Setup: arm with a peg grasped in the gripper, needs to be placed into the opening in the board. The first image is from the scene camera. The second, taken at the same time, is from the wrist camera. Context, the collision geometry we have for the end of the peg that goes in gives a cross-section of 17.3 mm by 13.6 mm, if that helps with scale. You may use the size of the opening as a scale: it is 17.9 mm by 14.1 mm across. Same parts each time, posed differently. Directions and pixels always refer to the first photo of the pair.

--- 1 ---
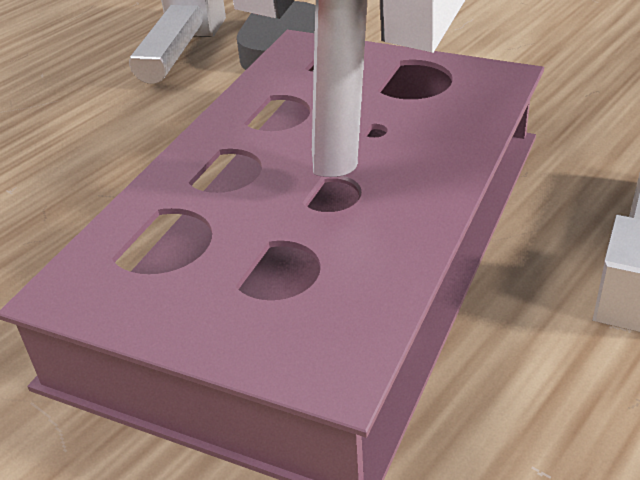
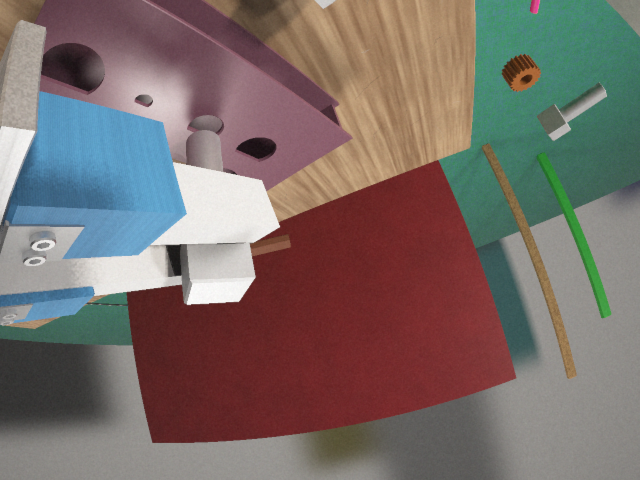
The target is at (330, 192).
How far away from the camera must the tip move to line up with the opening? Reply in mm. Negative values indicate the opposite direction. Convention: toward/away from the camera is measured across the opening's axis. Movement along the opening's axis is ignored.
-2
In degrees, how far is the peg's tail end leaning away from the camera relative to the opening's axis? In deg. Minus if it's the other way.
3
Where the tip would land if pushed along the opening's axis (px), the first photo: (330, 188)
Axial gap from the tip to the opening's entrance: 10 mm

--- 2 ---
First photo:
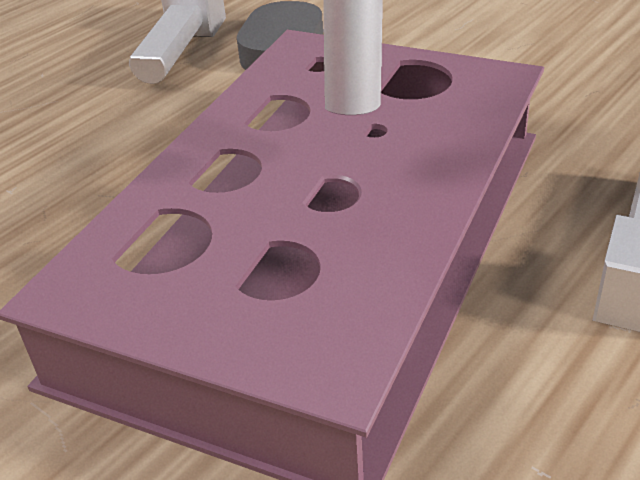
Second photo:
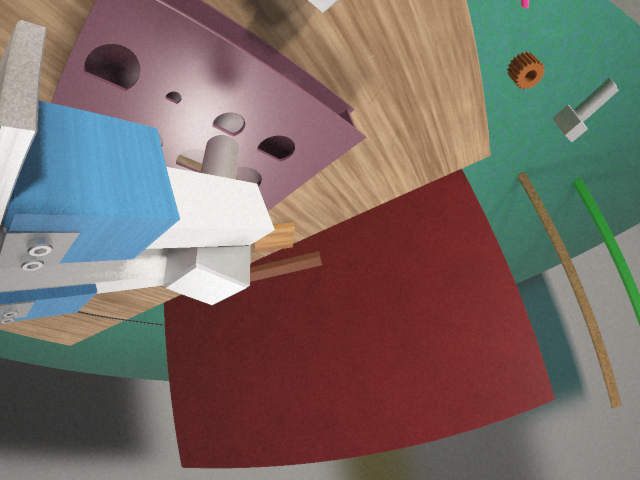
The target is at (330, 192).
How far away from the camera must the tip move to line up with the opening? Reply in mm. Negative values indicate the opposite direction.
-6
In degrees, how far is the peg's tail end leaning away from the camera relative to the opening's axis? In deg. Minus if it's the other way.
9
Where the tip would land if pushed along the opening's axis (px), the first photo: (354, 180)
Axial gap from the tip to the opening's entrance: 27 mm

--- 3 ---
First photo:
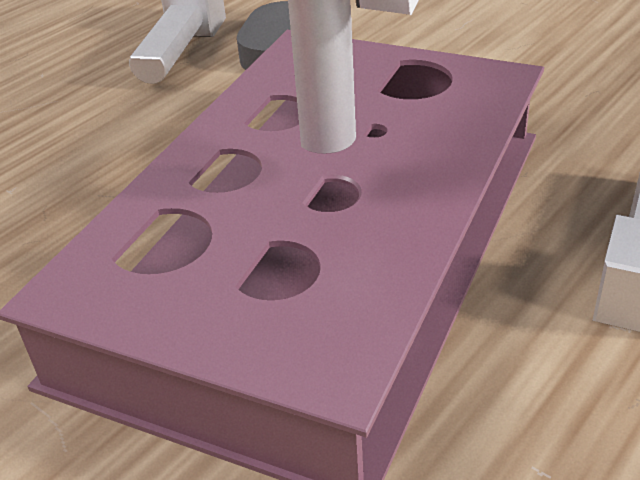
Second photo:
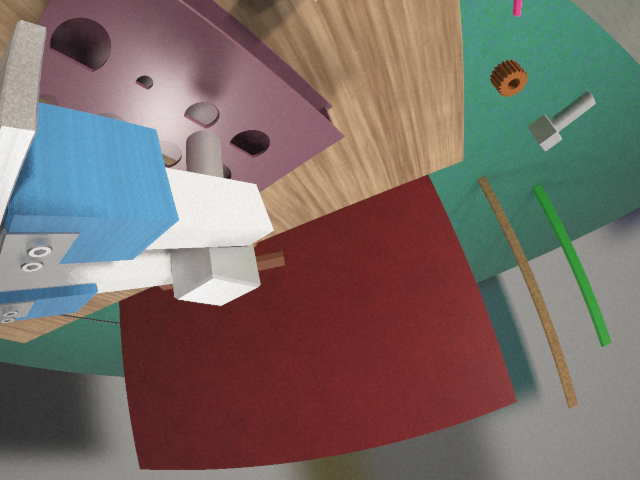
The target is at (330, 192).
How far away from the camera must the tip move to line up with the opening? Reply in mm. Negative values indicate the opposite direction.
0
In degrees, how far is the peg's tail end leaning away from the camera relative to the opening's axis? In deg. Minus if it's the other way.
0
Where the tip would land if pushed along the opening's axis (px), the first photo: (330, 192)
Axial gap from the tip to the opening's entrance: 20 mm

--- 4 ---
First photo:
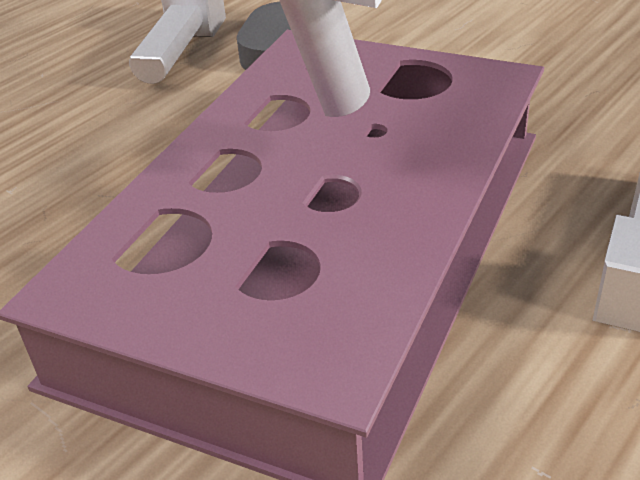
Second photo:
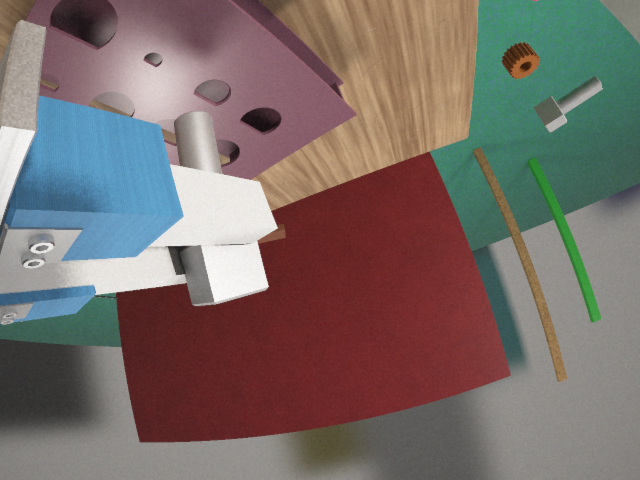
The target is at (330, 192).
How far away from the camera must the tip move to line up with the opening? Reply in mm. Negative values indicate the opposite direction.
-13
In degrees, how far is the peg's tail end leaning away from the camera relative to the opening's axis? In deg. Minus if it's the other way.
-10
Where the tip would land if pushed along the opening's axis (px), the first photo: (346, 168)
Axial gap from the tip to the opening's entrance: 25 mm
